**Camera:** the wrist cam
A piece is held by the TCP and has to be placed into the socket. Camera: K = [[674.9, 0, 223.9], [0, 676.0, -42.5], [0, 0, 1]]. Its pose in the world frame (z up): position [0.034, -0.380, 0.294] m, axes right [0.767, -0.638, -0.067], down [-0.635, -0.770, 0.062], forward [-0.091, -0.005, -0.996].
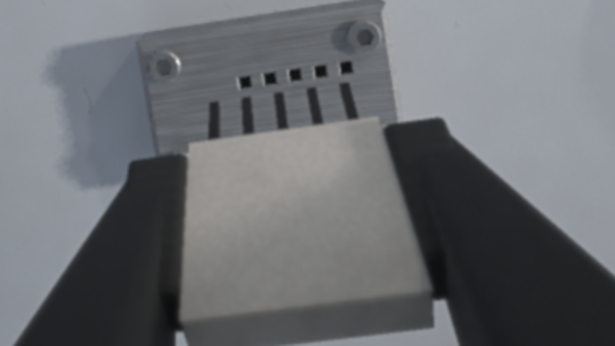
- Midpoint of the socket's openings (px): (295, 75)
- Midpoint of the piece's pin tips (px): (279, 96)
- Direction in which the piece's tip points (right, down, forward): [-0.01, -0.46, 0.89]
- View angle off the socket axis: 14°
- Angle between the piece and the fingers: 0°
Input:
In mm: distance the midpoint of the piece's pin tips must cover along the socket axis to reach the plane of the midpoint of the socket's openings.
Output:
Hard to tell from nearly end-on: about 26 to 41 mm. A side view would settle it.
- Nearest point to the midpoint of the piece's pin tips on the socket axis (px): (302, 120)
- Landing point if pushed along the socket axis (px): (277, 56)
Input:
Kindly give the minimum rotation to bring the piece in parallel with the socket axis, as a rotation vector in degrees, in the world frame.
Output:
[-21, 12, 0]
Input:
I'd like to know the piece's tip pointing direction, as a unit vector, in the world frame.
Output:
[0.21, 0.36, -0.91]
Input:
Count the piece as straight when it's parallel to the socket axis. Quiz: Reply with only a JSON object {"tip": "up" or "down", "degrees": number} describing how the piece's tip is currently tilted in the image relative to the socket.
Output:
{"tip": "up", "degrees": 24}
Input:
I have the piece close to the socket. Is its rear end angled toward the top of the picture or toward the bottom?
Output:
Bottom
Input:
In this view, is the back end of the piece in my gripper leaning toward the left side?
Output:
No
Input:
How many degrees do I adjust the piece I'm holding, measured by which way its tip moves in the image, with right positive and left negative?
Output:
4°
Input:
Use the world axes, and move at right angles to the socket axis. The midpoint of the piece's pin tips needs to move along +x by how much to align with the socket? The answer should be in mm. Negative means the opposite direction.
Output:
0.4
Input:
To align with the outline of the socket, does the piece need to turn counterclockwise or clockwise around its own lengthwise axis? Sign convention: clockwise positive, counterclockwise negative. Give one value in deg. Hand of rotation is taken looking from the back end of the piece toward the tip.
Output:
0
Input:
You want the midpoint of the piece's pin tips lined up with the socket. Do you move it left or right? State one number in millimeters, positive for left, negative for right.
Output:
-3.6
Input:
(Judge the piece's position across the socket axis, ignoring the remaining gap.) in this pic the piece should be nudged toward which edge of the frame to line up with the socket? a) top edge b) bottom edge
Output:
b
